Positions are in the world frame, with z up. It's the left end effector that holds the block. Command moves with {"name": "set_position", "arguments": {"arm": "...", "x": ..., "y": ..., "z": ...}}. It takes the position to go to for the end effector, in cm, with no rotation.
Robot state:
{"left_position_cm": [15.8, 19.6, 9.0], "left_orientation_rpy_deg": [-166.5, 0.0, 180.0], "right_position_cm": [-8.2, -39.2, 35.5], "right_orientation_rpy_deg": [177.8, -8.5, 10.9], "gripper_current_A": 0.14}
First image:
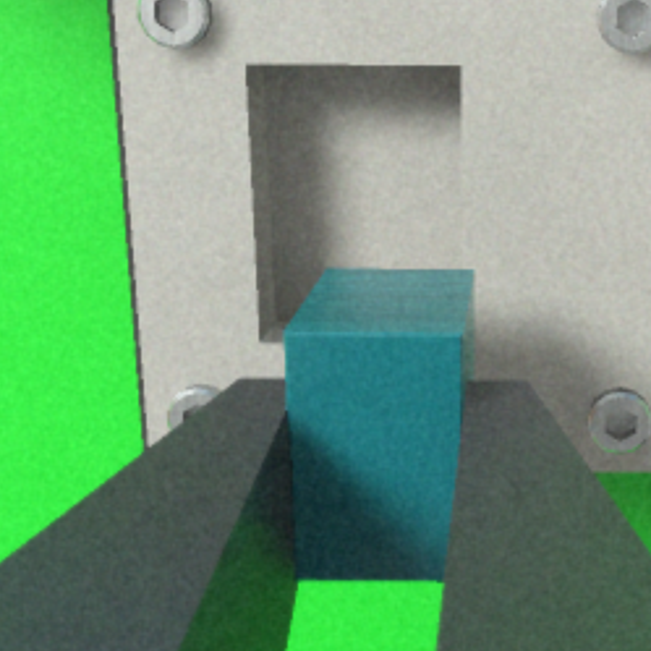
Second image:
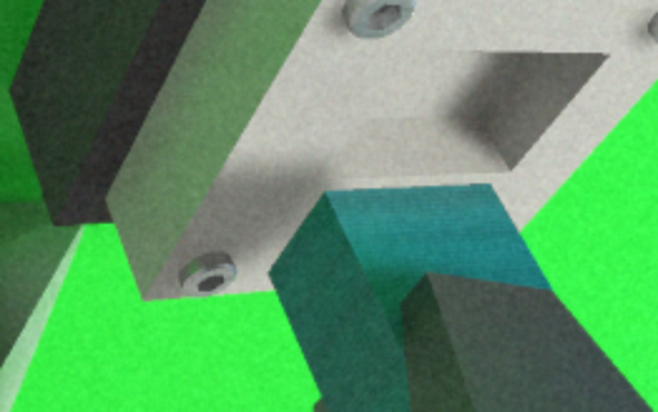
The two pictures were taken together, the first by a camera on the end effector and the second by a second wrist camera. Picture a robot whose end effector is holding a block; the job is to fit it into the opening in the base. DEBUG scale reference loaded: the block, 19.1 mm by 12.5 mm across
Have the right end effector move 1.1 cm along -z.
{"name": "set_position", "arguments": {"arm": "right", "x": -8.2, "y": -39.2, "z": 34.4}}
